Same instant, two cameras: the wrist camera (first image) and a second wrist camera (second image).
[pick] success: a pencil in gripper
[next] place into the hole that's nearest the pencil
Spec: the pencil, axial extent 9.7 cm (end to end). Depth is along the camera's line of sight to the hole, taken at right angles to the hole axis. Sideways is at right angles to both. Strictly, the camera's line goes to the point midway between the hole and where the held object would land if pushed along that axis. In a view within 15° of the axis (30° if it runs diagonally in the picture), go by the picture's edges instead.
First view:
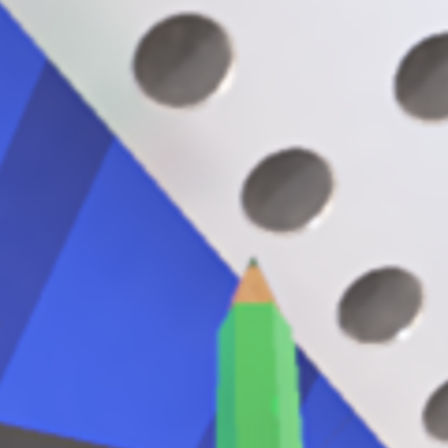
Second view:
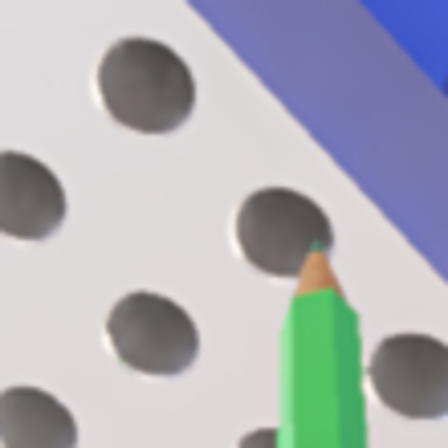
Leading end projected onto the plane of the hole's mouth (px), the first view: (233, 223)
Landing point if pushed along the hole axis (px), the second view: (336, 208)
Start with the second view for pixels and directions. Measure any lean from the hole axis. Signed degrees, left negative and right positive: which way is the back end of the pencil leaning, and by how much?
+14.3°
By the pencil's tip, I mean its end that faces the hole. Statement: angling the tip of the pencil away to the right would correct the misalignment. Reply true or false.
true
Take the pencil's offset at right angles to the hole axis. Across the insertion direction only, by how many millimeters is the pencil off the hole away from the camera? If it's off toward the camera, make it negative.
-7.6 mm
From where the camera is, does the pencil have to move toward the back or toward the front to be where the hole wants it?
back
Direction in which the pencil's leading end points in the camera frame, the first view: [0.00, -0.44, 0.90]
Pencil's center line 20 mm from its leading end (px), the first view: (255, 338)
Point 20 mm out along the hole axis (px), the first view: (336, 267)
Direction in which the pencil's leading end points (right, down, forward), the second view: [0.00, -0.44, 0.90]
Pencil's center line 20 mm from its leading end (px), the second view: (319, 330)
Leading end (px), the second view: (317, 244)
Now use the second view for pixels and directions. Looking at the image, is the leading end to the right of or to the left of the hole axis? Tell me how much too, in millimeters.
4.3 mm right
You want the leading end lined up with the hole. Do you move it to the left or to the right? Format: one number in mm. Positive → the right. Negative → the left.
-4.3
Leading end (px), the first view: (253, 259)
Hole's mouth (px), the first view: (289, 193)
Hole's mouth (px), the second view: (282, 236)
